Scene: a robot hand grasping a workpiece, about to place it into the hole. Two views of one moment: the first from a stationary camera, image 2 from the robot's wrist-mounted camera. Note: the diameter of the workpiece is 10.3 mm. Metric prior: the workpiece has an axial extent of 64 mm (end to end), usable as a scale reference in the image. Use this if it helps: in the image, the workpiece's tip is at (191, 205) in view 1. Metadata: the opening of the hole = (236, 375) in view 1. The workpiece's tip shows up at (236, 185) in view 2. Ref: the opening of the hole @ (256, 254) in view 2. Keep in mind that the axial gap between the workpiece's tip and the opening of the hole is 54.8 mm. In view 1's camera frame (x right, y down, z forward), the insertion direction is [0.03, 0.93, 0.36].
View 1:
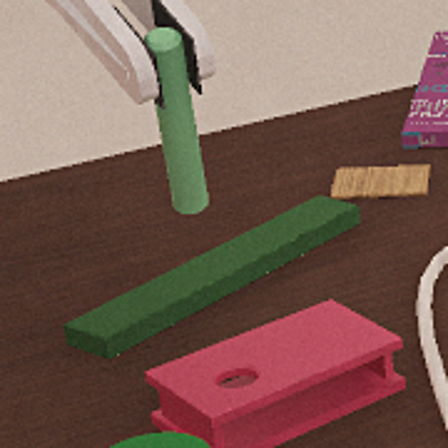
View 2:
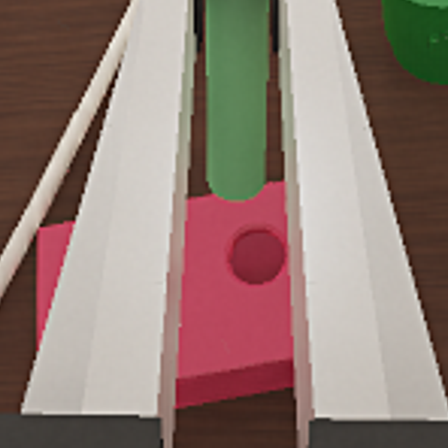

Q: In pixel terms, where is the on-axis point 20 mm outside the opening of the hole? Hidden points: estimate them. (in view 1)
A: (229, 317)
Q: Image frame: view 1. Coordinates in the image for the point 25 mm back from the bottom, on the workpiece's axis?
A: (180, 143)
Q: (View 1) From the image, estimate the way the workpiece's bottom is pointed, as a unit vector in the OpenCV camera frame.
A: [-0.03, 0.75, 0.66]
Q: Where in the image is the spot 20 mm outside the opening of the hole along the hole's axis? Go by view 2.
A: (243, 216)
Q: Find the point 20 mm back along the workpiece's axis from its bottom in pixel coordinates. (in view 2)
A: (236, 101)
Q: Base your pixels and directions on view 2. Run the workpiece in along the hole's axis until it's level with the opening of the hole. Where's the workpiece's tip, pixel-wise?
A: (275, 297)
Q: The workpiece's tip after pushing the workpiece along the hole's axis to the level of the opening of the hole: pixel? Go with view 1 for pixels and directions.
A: (211, 367)
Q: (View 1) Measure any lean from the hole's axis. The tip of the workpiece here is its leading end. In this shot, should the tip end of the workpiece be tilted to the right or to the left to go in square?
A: It should be tilted to the left.
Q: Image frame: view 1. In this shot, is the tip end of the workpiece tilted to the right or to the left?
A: It's tilted to the right.
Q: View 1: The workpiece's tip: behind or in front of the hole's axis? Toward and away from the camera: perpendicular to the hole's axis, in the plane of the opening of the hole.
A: Behind
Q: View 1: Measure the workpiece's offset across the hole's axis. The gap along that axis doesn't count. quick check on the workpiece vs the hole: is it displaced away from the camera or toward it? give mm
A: away from the camera, 7.9 mm
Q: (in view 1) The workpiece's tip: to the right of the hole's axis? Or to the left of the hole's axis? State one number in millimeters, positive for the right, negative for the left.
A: -7.2
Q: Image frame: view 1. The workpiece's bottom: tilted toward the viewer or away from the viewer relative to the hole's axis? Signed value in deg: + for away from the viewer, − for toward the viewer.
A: 20
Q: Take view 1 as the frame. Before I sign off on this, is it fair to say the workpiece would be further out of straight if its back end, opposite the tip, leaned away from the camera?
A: No
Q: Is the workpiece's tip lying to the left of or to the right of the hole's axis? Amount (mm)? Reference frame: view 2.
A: 0.8 mm right
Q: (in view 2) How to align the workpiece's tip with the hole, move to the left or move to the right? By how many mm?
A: 0.8 mm left
